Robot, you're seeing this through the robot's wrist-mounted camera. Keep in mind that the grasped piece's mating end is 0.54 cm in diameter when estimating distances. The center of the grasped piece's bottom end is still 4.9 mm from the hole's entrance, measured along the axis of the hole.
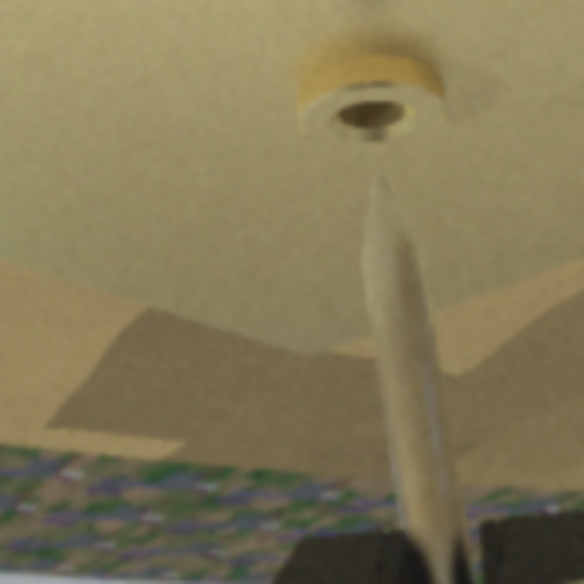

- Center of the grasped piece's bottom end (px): [379, 170]
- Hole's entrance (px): [372, 121]
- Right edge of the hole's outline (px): [407, 119]
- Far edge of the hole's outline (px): [374, 137]
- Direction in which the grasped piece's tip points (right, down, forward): [-0.16, -0.91, 0.37]
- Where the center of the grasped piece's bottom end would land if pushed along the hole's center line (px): [375, 121]

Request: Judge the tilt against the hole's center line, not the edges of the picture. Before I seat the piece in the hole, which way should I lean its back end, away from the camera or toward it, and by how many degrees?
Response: Toward the camera, by 5 degrees.

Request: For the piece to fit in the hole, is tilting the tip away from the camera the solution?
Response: Yes
